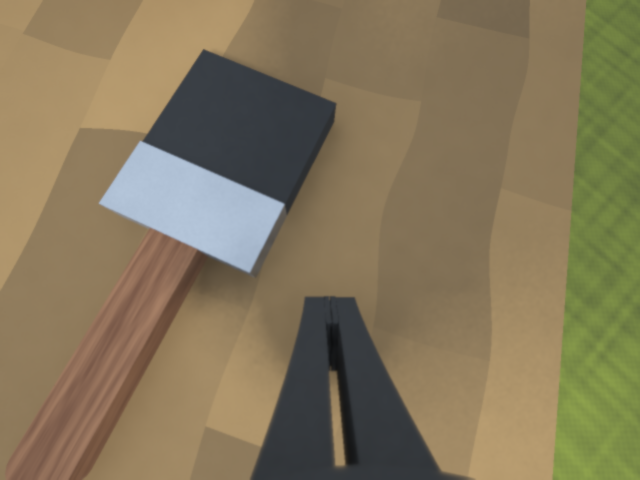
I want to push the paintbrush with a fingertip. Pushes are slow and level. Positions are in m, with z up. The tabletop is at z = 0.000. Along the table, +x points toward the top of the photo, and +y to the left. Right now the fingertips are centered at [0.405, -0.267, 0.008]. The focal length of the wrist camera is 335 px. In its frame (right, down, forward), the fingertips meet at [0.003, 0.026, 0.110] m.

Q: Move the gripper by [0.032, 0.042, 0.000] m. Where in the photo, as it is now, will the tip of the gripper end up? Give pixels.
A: [209, 225]

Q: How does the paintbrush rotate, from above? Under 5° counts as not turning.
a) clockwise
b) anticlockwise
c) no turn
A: c

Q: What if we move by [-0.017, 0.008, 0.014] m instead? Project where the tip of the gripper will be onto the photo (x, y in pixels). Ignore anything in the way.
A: [304, 378]

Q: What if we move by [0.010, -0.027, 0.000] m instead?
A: [407, 287]
